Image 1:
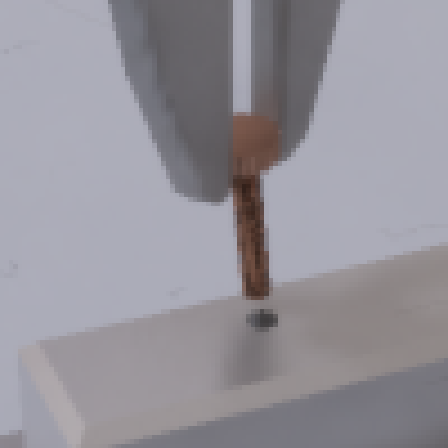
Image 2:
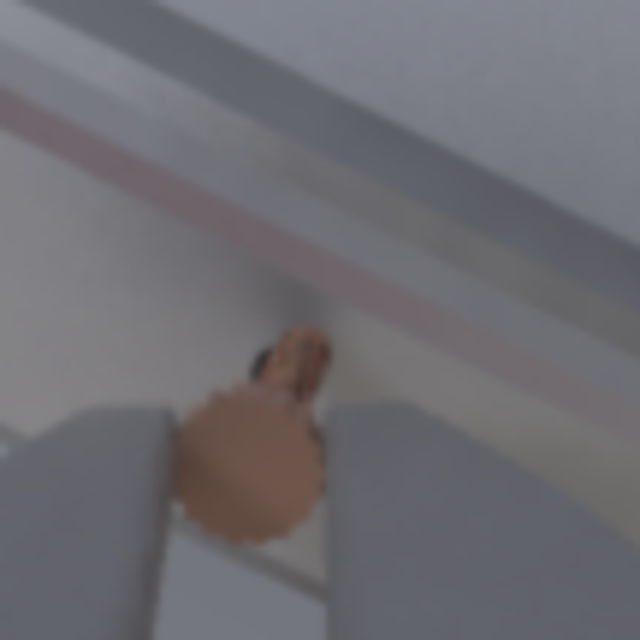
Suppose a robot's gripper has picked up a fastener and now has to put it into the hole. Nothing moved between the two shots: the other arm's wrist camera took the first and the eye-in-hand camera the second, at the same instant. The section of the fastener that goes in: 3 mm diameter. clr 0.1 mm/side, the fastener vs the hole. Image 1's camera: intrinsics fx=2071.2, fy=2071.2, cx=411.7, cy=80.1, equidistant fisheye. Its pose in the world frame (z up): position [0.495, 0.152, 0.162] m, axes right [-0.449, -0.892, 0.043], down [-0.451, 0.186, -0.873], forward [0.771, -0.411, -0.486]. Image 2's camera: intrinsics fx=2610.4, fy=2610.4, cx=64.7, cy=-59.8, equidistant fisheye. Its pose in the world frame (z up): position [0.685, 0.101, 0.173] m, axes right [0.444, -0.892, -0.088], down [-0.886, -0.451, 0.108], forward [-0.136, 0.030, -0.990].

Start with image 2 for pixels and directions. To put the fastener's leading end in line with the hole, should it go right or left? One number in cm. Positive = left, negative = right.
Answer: 0.13

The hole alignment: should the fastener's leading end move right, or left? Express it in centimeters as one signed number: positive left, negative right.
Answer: 0.13

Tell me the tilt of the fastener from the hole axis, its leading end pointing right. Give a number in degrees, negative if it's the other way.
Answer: 8

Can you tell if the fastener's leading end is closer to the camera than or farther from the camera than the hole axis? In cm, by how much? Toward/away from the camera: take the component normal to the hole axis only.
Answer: 0.18 cm closer

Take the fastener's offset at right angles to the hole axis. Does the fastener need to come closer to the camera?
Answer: No.
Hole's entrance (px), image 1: (262, 319)
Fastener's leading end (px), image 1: (256, 291)
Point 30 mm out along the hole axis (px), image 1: (264, 57)
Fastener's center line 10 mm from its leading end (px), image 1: (249, 215)
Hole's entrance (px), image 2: (280, 374)
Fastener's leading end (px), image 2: (305, 351)
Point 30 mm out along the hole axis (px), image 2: (274, 567)
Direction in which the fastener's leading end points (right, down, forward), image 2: [0.22, -0.12, 0.97]
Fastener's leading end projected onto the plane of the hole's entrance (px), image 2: (304, 341)
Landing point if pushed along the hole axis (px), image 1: (256, 307)
